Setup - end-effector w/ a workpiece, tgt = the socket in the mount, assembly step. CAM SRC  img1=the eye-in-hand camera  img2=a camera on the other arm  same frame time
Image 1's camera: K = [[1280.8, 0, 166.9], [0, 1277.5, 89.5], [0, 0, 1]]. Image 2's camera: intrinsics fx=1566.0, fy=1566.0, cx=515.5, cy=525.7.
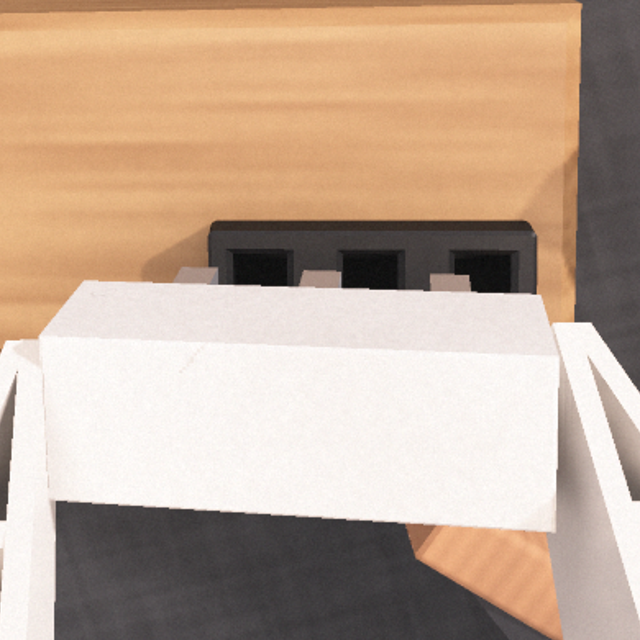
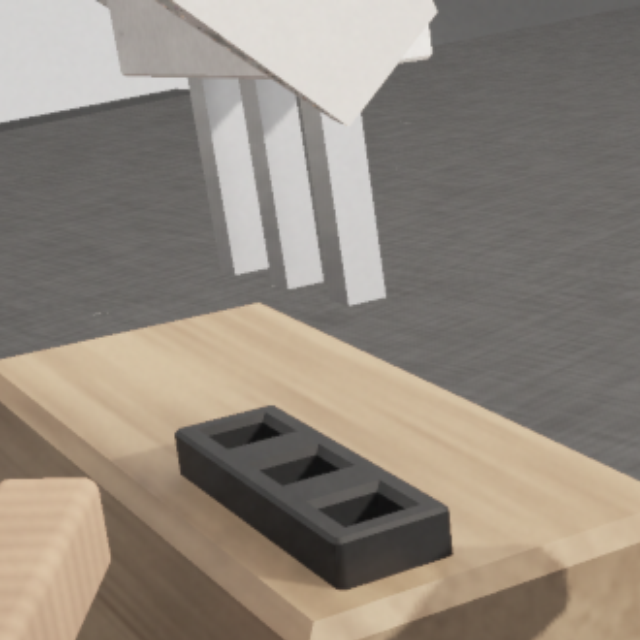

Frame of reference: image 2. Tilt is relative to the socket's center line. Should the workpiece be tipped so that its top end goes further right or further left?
right
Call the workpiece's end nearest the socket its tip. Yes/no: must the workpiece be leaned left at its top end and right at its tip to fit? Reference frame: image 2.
no
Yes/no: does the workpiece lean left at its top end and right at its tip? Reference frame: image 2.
yes
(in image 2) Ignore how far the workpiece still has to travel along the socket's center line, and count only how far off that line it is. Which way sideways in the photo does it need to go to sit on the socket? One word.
left
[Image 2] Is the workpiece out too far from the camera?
Yes
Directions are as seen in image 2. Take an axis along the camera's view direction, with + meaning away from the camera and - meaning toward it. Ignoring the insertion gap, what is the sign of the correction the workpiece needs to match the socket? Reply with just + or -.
-
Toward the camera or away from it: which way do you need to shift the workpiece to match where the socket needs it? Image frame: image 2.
Toward
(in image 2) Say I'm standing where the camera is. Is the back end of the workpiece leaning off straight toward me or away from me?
Away
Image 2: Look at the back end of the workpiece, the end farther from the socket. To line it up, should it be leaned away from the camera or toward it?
Toward it
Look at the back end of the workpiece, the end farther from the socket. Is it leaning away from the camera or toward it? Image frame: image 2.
Away
